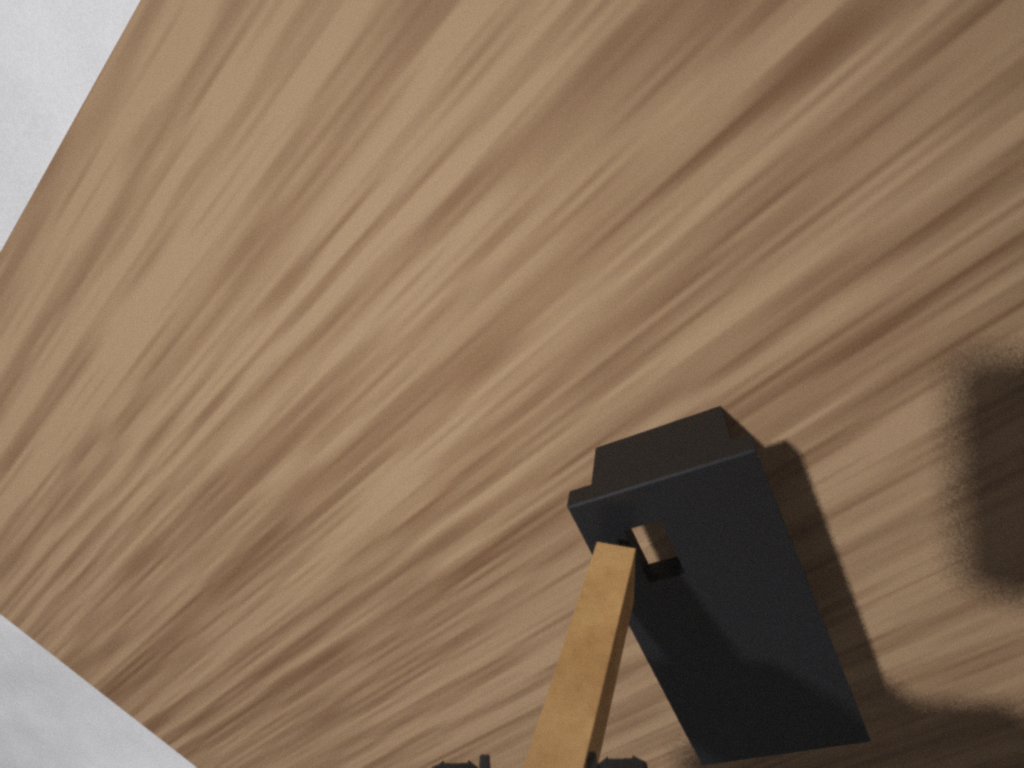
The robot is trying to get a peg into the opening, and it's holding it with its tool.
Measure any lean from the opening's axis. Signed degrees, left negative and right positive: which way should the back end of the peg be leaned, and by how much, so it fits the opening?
+9°
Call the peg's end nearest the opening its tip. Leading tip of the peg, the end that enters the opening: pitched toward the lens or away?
Toward the lens
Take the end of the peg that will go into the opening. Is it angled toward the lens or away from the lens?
Toward the lens
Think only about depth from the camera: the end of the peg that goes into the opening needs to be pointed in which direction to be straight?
Away from the camera
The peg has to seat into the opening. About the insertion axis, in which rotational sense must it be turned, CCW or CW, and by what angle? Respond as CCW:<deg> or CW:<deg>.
CCW:24
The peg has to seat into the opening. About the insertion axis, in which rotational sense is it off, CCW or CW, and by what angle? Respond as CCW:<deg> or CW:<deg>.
CW:24
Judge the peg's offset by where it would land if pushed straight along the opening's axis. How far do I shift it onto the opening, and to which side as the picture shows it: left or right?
7 mm to the right
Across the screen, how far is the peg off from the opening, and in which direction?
7 mm to the left
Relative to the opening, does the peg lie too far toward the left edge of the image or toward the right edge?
It lies too far toward the left edge.
